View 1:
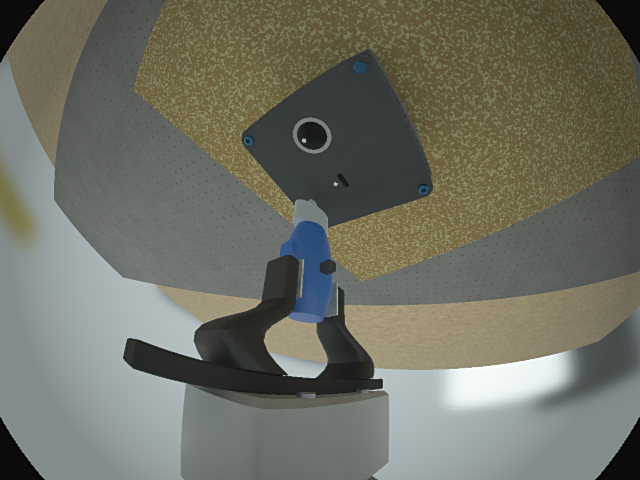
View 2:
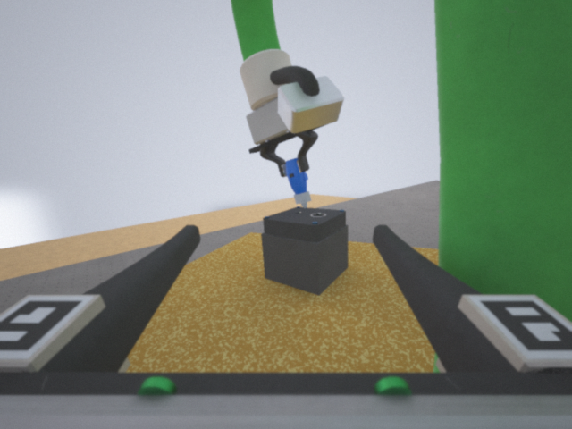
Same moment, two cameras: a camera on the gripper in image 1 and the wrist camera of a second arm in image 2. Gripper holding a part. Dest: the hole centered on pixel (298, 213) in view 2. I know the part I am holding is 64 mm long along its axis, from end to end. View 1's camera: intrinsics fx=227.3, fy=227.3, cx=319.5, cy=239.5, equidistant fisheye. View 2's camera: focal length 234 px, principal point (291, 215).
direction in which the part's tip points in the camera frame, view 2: [0.28, 0.94, 0.19]
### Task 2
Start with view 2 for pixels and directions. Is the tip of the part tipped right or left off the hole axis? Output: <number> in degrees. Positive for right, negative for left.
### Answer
13
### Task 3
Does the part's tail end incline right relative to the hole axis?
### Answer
no
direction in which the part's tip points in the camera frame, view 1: [0.03, -0.81, 0.59]
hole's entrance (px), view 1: (343, 180)
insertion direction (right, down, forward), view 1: [0.23, -0.73, 0.65]
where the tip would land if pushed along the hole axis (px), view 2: (305, 209)
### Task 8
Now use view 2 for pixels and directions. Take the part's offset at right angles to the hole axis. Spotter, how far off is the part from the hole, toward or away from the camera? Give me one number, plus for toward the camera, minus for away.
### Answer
-19.3 mm
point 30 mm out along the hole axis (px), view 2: (297, 188)
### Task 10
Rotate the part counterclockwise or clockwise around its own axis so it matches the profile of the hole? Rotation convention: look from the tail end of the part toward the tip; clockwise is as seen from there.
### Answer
clockwise
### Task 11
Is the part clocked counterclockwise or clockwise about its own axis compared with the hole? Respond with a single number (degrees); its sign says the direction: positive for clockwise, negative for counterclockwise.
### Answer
-8
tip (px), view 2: (305, 207)
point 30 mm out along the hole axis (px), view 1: (331, 219)
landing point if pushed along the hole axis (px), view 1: (313, 198)
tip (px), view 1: (312, 201)
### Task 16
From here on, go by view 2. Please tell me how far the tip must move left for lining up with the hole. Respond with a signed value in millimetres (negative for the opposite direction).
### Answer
9.1
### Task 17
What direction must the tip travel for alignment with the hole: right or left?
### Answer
left
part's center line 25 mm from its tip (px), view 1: (310, 237)
